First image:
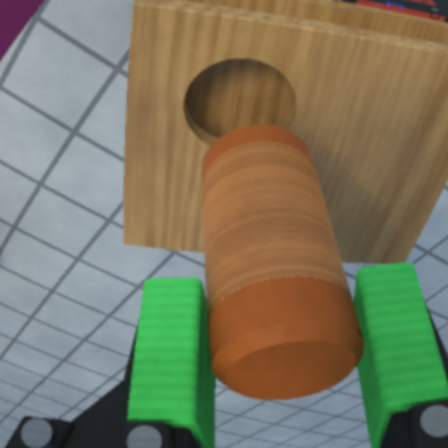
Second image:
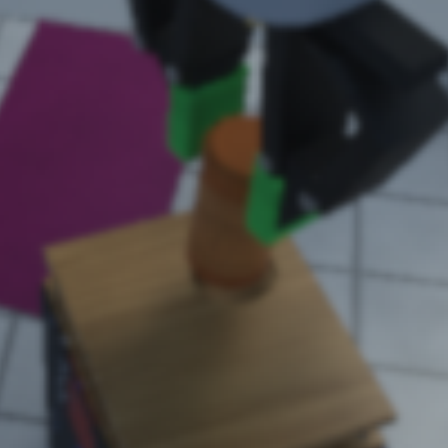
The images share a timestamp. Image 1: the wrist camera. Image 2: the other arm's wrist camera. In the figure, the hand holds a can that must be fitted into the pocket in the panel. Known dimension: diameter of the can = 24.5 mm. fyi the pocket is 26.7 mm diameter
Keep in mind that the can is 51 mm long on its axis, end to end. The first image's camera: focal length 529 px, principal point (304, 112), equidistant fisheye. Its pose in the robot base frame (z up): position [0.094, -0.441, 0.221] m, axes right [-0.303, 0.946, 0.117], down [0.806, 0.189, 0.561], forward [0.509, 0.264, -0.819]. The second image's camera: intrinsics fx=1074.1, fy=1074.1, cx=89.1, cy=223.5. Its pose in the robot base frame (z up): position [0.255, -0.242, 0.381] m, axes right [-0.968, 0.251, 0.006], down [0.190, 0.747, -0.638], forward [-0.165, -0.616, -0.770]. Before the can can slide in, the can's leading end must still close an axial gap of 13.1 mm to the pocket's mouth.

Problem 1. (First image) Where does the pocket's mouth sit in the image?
(240, 108)
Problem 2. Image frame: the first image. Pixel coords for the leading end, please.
(256, 164)
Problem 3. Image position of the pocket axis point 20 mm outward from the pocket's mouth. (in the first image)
(242, 163)
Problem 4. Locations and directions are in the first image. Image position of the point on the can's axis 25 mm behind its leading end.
(270, 250)
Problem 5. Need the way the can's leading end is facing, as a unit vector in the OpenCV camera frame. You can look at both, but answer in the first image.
[-0.17, -0.57, 0.81]
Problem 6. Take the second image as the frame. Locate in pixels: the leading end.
(226, 257)
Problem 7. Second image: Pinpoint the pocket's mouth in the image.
(233, 269)
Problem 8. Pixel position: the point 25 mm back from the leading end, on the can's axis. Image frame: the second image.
(238, 206)
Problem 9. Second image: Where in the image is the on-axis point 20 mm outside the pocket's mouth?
(240, 227)
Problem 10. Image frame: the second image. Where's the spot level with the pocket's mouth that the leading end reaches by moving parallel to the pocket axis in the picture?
(222, 284)
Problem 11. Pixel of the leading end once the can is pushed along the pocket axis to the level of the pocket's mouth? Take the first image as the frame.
(253, 129)
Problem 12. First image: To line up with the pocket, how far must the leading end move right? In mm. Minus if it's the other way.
-3.0
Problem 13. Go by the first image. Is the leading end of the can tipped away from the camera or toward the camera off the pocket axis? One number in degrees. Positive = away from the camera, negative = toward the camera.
-0.7
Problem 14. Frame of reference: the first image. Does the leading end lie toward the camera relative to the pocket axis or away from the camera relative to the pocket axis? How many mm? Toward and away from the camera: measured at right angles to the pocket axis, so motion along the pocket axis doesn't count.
6.2 mm away
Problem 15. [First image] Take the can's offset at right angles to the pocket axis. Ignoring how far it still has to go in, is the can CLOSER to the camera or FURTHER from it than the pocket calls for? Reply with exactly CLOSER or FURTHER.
FURTHER
